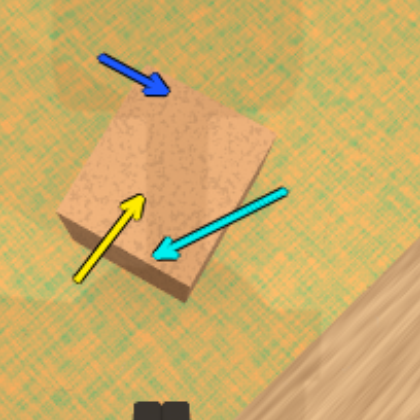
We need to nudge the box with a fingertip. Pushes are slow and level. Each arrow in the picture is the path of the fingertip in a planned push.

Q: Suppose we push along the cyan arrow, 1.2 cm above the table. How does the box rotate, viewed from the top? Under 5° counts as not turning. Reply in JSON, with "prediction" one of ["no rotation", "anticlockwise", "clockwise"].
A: {"prediction": "clockwise"}
